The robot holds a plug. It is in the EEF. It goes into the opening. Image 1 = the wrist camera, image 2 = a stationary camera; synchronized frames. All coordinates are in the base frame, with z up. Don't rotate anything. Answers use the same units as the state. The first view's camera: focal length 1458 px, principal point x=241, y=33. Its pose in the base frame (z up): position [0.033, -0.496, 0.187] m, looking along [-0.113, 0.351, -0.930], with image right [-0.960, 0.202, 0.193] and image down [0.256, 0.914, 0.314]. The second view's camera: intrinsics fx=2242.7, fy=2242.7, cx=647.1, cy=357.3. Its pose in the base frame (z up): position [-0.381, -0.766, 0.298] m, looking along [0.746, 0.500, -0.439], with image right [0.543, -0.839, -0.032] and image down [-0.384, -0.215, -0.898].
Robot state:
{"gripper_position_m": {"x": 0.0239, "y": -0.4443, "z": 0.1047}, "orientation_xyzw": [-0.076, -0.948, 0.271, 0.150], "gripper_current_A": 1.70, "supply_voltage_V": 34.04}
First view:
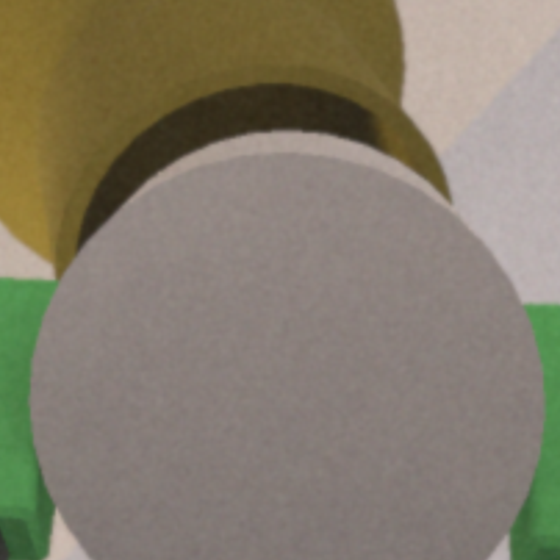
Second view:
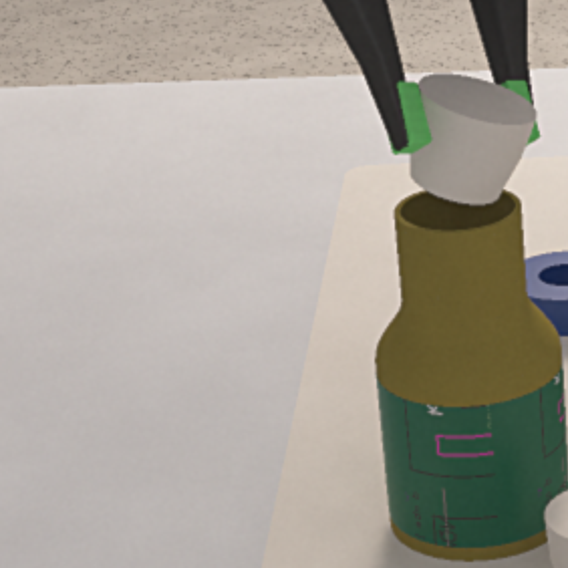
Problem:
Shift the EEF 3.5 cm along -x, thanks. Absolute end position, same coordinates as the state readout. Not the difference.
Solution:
{"x": -0.0111, "y": -0.4443, "z": 0.1047}
